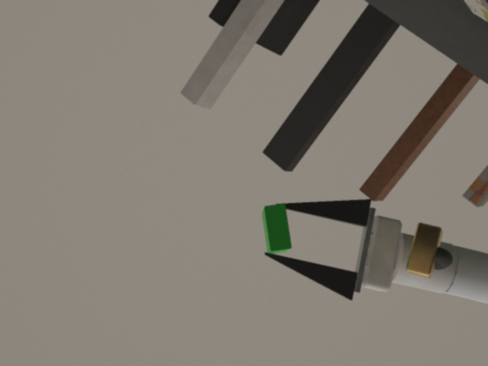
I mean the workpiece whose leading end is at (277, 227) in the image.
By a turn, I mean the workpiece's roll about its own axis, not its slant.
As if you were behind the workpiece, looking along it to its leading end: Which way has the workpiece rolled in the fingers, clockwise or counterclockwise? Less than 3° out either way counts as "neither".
Clockwise
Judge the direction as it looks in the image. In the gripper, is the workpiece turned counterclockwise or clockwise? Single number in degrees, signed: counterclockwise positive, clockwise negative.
20
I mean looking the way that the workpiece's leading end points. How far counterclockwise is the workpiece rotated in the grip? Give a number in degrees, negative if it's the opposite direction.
-20
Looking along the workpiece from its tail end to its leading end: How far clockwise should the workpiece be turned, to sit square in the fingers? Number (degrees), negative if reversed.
-20
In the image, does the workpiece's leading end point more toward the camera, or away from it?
Toward
